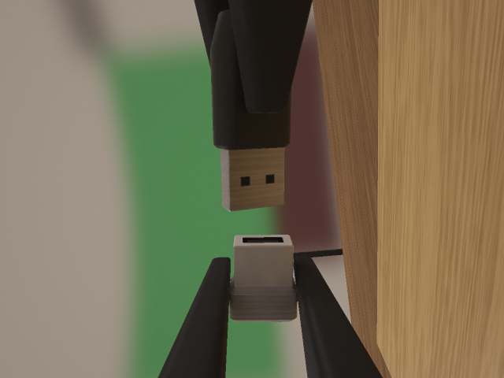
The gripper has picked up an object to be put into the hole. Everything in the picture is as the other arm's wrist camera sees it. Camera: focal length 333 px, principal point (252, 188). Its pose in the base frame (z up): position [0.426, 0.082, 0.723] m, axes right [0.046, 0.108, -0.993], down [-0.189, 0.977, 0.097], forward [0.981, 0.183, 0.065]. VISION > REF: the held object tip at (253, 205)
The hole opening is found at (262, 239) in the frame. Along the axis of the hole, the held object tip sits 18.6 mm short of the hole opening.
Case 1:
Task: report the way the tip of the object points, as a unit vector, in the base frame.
[0.02, 0.99, 0.10]
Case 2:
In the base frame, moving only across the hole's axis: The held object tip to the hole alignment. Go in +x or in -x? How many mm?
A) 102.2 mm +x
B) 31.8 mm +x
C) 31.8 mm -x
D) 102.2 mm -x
B
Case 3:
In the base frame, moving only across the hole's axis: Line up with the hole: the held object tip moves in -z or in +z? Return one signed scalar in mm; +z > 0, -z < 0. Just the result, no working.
-1.6
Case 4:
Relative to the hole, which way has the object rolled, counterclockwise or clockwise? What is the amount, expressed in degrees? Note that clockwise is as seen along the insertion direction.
Counterclockwise, 24.2°
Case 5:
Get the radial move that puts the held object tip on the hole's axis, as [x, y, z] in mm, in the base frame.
[31.8, 0.2, -1.6]
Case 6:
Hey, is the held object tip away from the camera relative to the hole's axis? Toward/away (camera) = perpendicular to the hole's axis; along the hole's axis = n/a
No
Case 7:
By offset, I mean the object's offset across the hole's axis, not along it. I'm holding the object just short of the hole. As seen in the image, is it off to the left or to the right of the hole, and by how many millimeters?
To the left, 2.3 mm
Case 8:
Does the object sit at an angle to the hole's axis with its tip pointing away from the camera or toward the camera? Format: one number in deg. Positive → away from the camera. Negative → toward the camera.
+0.9
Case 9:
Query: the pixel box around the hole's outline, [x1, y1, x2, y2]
[242, 237, 284, 242]
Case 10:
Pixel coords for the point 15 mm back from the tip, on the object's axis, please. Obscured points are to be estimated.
(252, 131)
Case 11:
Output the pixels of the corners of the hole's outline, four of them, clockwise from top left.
(242, 237), (282, 237), (284, 242), (242, 242)
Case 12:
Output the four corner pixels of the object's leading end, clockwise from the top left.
(221, 206), (274, 200), (284, 205), (229, 212)
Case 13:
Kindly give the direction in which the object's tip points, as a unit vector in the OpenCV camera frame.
[0.01, 0.98, 0.20]
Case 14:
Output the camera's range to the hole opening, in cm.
10.4 cm
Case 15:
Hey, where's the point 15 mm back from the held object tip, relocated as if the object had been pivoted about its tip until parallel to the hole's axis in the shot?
(253, 131)
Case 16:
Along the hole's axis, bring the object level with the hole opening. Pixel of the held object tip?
(253, 290)
